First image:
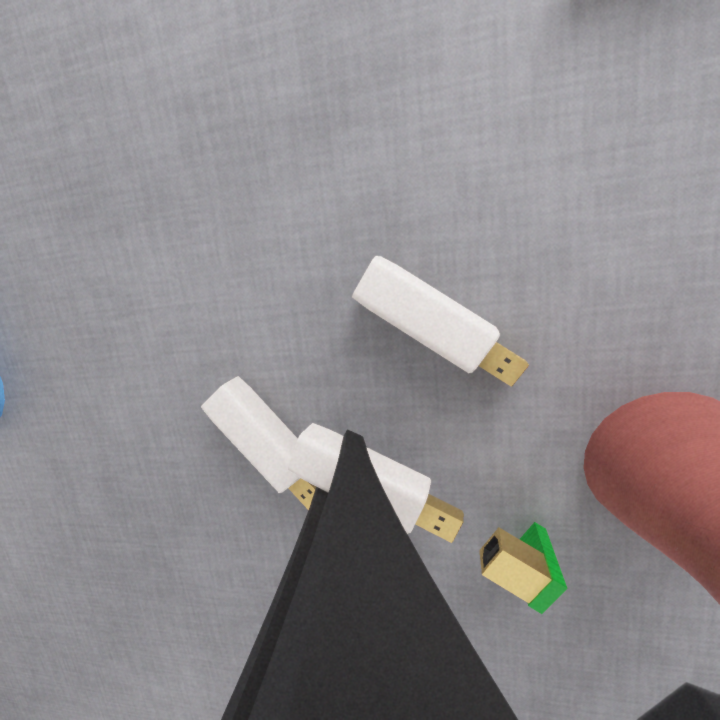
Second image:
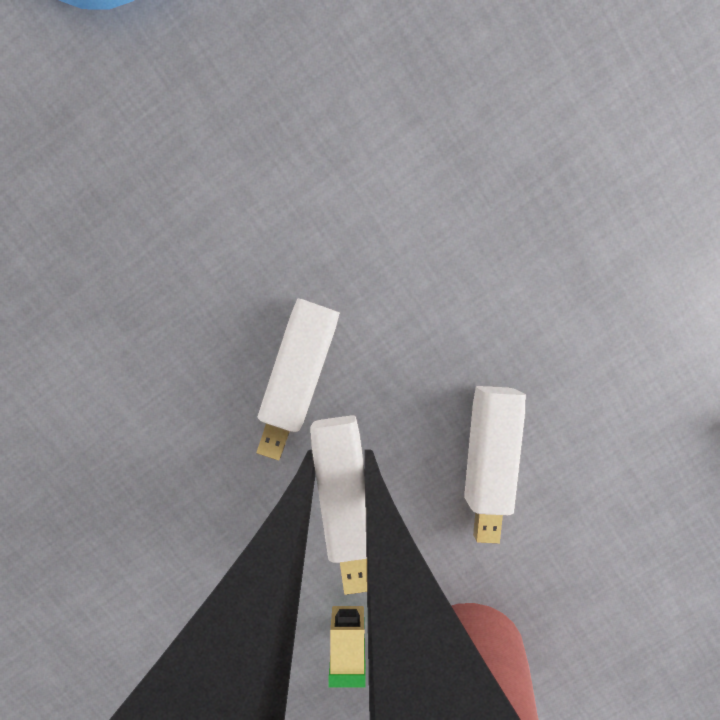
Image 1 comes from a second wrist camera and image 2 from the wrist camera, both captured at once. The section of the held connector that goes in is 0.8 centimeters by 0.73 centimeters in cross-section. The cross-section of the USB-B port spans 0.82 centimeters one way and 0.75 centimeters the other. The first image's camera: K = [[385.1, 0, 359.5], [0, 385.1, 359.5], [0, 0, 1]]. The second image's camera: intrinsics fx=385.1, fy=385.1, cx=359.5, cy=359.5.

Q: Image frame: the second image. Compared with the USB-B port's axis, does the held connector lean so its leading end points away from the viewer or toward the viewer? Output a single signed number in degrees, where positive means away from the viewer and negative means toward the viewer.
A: -5
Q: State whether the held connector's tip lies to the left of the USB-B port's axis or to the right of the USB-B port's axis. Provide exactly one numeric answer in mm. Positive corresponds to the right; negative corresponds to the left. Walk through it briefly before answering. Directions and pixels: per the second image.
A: Leading end at (357, 586), USB-B port at (347, 617)
Gap along the axis ≈ 12.9 mm
Pushed straight in, it lands at (357, 622)
Its miss has a component of 9.6 px to the right
Scale that way ≈ 3.07 px/mm
Offset = 9.6 / 3.07 = 3.1 mm
=> 3.1
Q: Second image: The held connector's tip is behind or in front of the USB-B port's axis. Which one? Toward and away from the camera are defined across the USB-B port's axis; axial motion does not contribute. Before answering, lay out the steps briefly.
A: The second image: leading end at (357, 586), USB-B port at (347, 617)
The first image: leading end at (458, 525), USB-B port at (490, 550)
Let g be the gap along the axis, d the offset away from the second image's camera, and s the offset to the right in the second image
s ≈ 3.1 mm
In the second image it looks 8.3 mm out along the axis: 0.75 g + 0.66 d - 0.01 s = 8.3
In the first image it looks -1.5 mm across the axis (down is positive): -0.54 d - 0.84 s = -1.5
Solving: g = 12.9 mm, d = -2.0 mm
=> in front
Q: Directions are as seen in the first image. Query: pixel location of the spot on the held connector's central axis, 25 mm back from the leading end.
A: (381, 486)
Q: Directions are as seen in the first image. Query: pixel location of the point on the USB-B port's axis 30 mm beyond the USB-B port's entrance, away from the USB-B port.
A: (403, 498)
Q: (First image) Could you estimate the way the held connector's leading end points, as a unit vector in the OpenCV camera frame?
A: [0.90, 0.40, -0.19]
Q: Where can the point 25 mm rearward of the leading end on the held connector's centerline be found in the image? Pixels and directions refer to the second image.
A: (346, 509)
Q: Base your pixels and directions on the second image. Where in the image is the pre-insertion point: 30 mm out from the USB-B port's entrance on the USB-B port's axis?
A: (347, 532)
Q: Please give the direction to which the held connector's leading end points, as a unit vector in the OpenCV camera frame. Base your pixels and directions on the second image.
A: [0.14, 0.99, 0.05]
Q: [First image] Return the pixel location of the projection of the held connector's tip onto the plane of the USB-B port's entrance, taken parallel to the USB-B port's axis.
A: (497, 548)
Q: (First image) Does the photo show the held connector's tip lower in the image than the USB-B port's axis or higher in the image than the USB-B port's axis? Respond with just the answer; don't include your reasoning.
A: higher
